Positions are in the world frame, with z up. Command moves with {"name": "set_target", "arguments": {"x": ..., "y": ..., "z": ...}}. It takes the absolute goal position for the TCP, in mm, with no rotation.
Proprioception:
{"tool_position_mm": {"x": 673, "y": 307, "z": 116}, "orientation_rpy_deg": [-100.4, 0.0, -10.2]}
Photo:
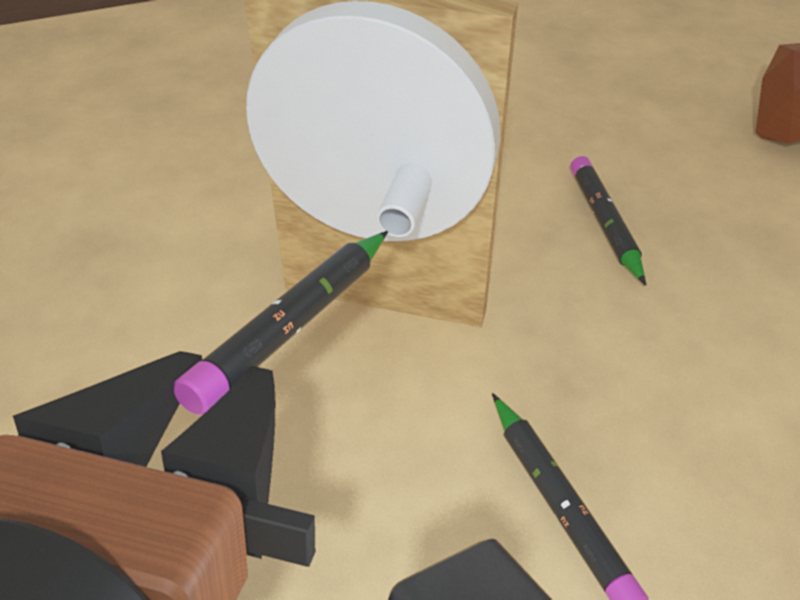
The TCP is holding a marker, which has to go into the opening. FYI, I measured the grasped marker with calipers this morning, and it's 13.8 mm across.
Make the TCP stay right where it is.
{"name": "set_target", "arguments": {"x": 673, "y": 307, "z": 116}}
